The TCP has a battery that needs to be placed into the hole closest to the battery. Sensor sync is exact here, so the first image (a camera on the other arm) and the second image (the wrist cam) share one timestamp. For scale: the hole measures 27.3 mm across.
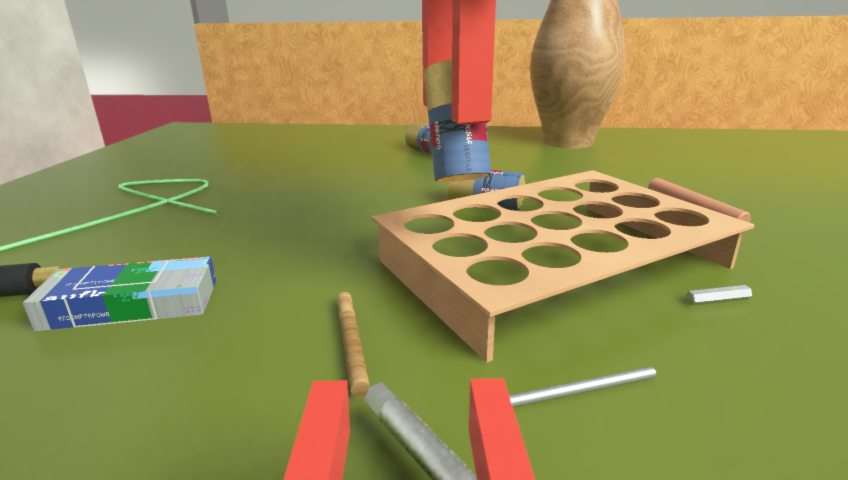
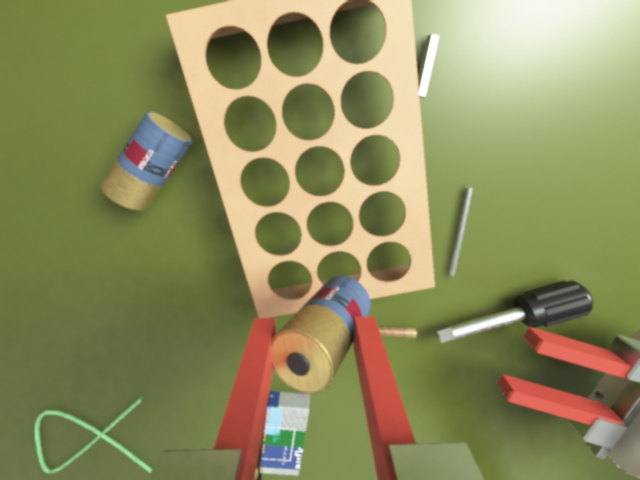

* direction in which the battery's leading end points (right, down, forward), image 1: [0.10, 0.99, 0.00]
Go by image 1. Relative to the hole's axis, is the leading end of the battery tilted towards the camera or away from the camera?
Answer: towards
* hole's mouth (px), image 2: [339, 271]
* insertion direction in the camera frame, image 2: [-0.03, -0.32, 0.95]
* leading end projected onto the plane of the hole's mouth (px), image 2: [339, 270]
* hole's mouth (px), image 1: [459, 244]
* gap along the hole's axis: 34 mm
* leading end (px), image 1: [463, 177]
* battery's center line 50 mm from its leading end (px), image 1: [452, 68]
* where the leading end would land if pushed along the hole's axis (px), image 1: [461, 244]
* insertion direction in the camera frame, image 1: [0.01, 0.91, 0.42]
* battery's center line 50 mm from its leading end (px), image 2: [298, 363]
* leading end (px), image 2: [345, 299]
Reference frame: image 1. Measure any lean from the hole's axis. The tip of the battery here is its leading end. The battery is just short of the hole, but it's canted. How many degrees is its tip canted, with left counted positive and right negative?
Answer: -7°
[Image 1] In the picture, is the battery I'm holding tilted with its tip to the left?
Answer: No
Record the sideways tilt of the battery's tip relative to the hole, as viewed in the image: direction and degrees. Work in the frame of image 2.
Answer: Right, 24°
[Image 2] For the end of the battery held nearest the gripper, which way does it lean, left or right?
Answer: left
